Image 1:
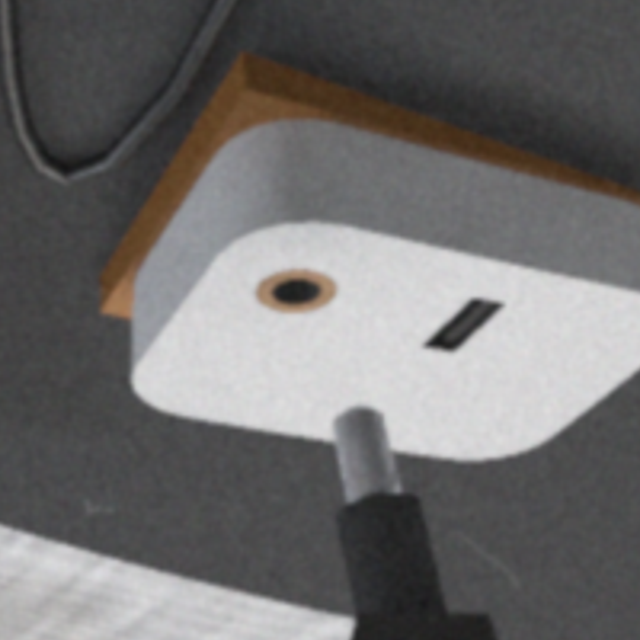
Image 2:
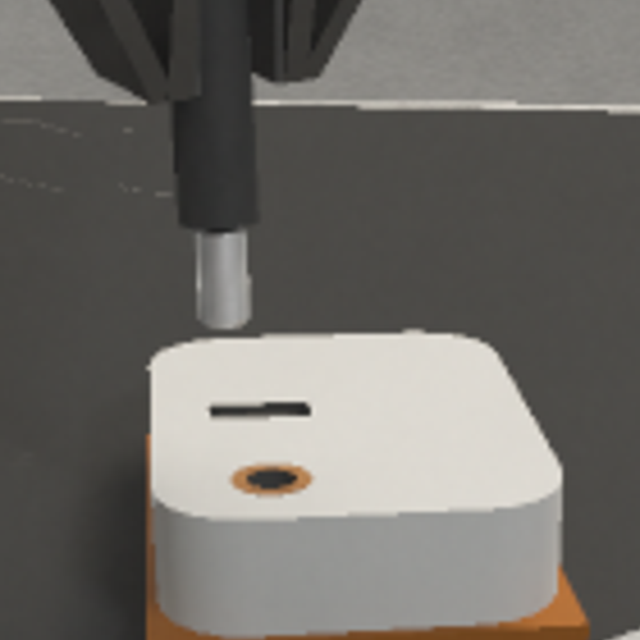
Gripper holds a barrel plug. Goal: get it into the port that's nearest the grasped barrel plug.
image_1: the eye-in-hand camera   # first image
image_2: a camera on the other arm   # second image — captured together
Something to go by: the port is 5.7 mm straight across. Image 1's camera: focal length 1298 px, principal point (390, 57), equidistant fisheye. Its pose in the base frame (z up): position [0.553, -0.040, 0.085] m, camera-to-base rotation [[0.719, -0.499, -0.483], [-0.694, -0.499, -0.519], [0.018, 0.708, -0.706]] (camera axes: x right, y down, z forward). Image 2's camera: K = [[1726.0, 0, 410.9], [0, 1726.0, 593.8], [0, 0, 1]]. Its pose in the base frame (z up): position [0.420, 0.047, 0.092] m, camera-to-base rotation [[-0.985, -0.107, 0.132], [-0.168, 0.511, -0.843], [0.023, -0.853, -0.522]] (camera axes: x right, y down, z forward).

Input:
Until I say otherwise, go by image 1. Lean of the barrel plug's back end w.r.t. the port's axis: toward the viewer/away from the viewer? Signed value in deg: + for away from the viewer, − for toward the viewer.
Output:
2
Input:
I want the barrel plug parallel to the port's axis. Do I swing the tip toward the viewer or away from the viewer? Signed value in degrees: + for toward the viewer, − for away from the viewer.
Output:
-2
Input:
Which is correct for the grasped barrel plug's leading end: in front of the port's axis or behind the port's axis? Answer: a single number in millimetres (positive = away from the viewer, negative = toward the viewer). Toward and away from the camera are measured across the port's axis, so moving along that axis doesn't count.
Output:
-2
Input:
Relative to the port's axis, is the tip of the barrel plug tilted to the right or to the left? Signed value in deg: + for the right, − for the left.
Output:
-7
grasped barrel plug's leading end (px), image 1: (355, 413)
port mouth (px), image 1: (296, 291)
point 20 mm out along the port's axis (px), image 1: (306, 452)
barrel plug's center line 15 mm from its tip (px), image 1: (386, 545)
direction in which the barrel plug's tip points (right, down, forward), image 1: [-0.21, -0.75, 0.63]
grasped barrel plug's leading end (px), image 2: (225, 325)
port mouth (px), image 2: (271, 479)
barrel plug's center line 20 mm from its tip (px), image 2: (214, 136)
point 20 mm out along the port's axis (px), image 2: (266, 306)
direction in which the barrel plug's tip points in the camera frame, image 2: [0.02, 0.94, 0.34]
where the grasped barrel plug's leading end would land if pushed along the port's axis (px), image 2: (230, 467)
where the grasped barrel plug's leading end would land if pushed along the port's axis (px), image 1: (344, 278)
